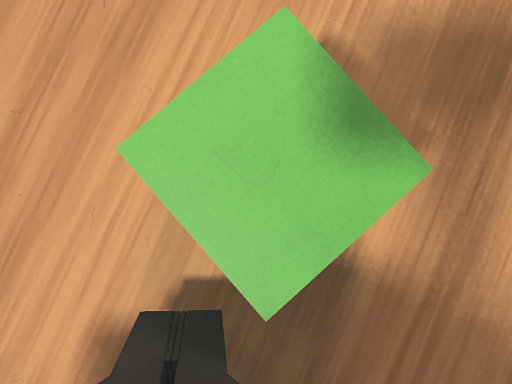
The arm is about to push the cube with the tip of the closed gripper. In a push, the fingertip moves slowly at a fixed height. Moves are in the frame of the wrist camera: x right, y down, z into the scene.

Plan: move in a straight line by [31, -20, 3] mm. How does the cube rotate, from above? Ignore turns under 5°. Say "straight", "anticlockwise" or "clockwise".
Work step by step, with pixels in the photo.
The push goes from [183, 344] to [300, 267].
In the photo, it goes mostly right.
The center of mass is at [268, 172]. Projected to the push's height, it's at [267, 176].
The push's line passes below the center of mass.
Pushing right, below the center of mass, turns it counterclockwise.
Answer: anticlockwise

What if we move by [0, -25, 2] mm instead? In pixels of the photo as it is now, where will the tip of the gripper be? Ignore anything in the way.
[184, 248]

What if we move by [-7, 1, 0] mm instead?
[155, 346]

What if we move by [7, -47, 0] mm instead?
[207, 167]
